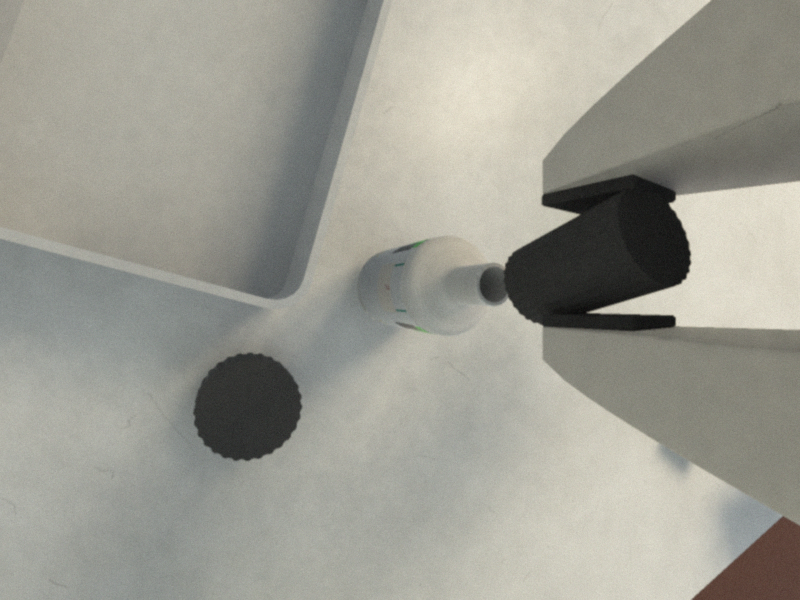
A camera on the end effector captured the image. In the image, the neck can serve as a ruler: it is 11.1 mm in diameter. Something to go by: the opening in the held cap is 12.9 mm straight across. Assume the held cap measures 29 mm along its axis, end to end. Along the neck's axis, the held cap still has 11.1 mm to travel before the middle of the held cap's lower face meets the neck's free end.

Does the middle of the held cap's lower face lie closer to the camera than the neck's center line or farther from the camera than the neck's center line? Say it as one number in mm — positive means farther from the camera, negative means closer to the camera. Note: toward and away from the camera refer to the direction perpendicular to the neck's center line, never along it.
4
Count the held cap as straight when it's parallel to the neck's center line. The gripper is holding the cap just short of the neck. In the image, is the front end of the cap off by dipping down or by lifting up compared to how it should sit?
down
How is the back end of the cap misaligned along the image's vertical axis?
Tilted up
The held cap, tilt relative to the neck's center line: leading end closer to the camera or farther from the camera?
Closer
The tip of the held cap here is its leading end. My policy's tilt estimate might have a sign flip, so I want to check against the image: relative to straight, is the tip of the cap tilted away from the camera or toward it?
The tip is tilted toward the camera.
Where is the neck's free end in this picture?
[494, 284]
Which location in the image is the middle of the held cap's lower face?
[535, 285]
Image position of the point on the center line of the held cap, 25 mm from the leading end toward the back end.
[633, 244]
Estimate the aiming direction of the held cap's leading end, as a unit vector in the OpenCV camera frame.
[-0.43, 0.27, 0.86]
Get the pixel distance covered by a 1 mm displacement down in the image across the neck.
4.0
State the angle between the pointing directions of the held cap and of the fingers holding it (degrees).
19 degrees
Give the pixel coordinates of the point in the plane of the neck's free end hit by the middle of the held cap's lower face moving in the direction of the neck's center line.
[506, 286]
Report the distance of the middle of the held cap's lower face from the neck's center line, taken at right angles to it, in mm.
4 mm
